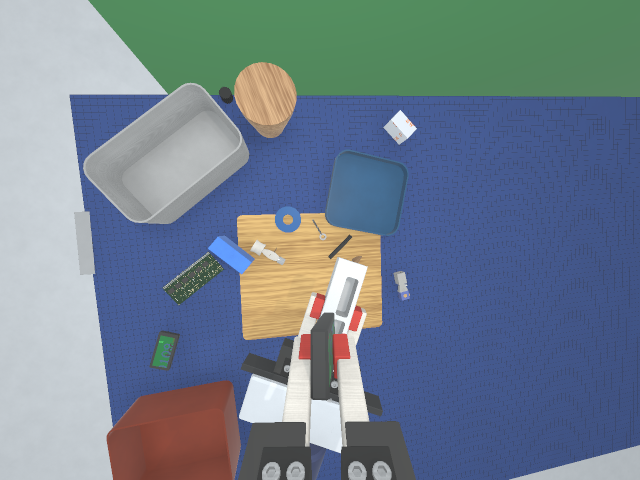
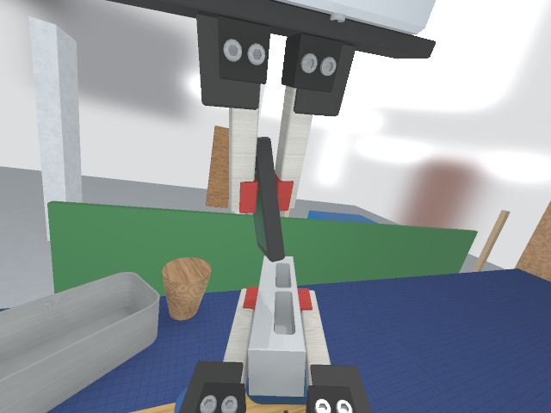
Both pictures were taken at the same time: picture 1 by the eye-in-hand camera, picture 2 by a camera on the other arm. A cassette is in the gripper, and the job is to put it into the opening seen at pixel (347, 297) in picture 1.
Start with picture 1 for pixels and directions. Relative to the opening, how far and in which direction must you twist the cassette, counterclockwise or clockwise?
Twist it 19° clockwise.

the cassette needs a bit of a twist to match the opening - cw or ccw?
cw

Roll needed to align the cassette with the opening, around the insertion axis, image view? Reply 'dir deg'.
cw 19

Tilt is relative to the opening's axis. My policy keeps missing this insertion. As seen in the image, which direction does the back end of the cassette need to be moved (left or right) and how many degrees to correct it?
Right, 6 degrees

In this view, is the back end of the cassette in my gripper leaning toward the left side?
Yes

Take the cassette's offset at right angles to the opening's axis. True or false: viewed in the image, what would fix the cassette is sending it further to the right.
True

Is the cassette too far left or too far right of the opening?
left

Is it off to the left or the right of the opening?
left

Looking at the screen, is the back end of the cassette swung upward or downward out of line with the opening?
upward

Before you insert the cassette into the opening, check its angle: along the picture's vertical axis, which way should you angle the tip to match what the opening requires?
Up

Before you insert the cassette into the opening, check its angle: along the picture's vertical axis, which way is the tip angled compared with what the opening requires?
Down

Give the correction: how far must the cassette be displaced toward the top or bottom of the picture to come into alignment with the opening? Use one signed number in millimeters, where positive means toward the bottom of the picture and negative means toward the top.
-21 mm
